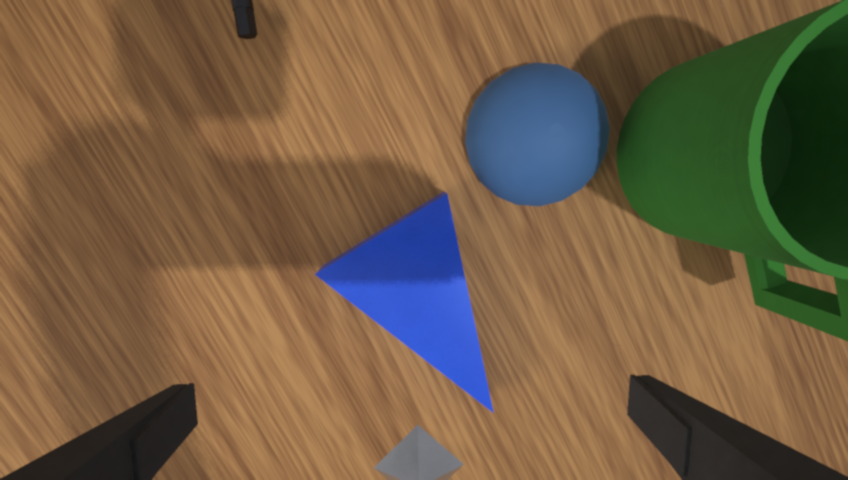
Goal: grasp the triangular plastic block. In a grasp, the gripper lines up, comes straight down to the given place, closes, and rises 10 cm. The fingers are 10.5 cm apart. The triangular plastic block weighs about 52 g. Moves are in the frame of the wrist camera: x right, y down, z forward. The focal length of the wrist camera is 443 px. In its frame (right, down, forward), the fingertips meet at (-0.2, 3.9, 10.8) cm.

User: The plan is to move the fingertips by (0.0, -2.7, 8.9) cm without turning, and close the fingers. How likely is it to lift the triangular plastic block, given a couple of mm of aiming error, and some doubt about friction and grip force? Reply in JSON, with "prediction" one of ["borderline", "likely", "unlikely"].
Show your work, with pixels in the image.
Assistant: Open fingertips: (300, 267) and (536, 264)
Their height above the table: 0.9 cm
Way in: clear.
The fingers overlap it by 0.9 cm from their tips.
Width at the pads: 6.3 cm
Once gripped, the pads press on it about 5° from head-on.
Weight: about 52 g
Center of mass: (419, 291), 1.8 cm horizontally from the middle of where it's gripped
The pads can hold that.
Answer: {"prediction": "likely"}
